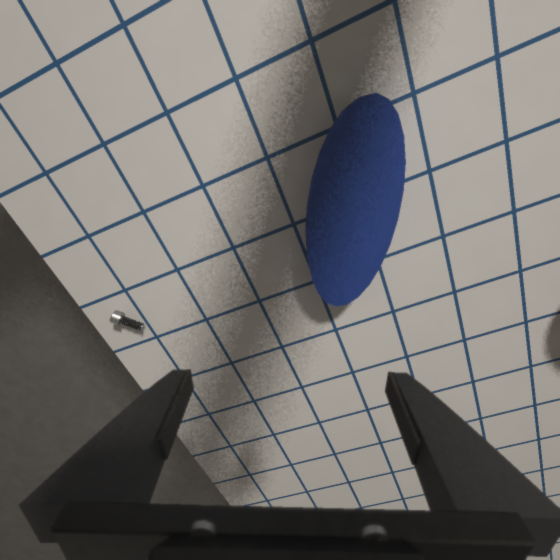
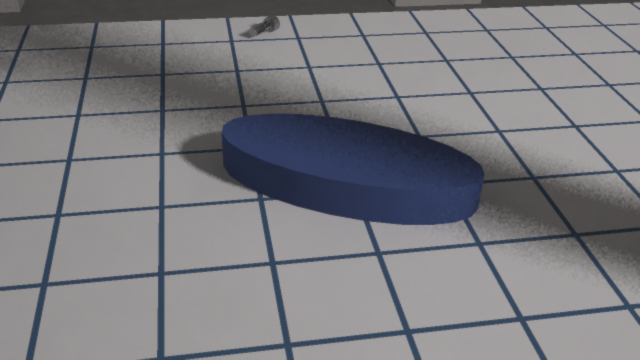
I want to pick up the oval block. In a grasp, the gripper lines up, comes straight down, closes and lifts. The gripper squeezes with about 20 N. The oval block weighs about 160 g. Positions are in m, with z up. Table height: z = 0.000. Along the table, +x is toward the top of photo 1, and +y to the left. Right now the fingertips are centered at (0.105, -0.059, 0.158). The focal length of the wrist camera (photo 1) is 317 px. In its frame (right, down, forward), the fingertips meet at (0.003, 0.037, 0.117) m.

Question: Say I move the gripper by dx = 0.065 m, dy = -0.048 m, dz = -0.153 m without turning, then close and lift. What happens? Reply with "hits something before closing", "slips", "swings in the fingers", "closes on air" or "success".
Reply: success

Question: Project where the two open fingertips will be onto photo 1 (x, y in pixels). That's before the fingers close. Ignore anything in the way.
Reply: (307, 160) and (407, 159)

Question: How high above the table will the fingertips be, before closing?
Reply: 0.006 m

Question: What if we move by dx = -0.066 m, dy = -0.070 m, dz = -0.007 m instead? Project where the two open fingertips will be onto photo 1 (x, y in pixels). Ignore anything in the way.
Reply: (359, 481) and (513, 484)

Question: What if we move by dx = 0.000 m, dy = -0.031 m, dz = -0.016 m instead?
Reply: (276, 352) and (450, 354)
